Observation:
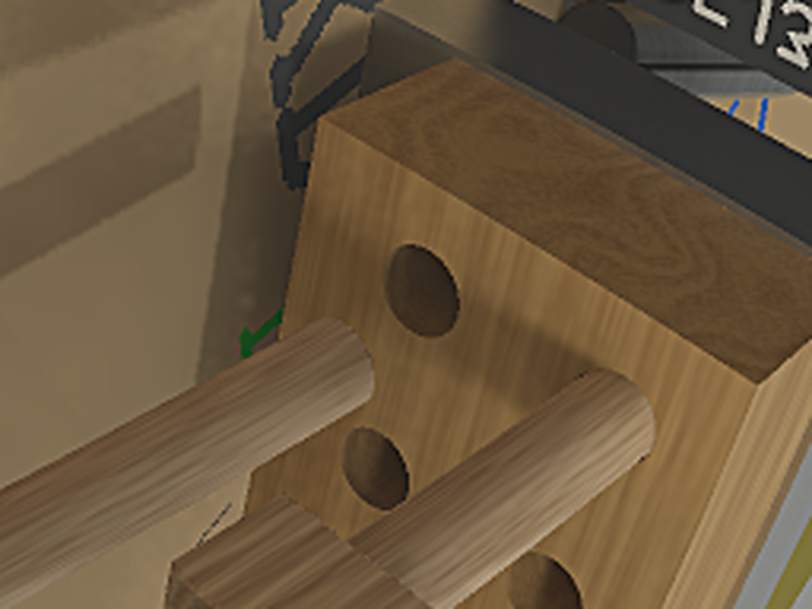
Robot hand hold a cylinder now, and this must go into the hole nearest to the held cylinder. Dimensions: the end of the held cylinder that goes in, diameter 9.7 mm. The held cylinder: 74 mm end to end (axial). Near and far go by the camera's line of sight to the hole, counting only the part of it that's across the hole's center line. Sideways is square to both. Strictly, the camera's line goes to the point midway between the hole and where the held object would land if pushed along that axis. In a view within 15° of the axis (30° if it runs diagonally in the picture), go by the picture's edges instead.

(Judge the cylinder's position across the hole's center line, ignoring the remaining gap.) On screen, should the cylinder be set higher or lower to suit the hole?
higher
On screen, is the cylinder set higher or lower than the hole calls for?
lower
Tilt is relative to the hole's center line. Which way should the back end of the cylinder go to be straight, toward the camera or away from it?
Toward the camera, by 6°.
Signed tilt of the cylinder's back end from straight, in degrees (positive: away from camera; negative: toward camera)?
+6°
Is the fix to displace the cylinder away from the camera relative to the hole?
No
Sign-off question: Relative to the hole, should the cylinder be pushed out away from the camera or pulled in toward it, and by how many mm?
In toward the camera, 6.7 mm
